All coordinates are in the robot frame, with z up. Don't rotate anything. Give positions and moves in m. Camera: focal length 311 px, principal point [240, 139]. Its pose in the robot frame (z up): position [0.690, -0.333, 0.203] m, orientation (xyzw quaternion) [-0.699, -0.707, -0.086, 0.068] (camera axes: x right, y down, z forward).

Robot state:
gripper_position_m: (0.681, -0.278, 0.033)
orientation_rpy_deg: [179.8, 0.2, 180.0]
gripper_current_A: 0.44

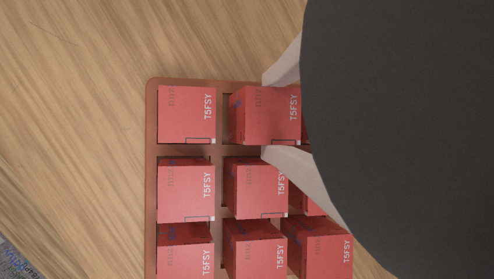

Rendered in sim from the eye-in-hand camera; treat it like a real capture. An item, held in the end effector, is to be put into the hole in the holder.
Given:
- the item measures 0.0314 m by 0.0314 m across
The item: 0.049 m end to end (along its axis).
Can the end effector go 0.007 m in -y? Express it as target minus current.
(0.000, -0.007, 0.000)
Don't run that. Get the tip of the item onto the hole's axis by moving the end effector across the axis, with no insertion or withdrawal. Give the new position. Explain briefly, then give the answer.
Now at (0.681, -0.278, 0.033)
Move by (0.000, -0.001, 0.000)
x: 0.681 + 0.000 = 0.681
y: -0.278 - 0.001 = -0.279
z: 0.033 + 0.000 = 0.033
Final answer: (0.681, -0.279, 0.033)
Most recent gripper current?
0.44 A
